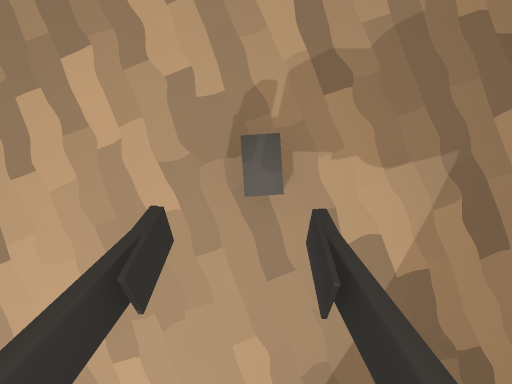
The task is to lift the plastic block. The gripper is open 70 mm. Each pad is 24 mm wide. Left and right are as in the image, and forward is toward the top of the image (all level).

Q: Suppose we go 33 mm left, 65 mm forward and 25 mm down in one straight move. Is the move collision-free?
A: Yes.
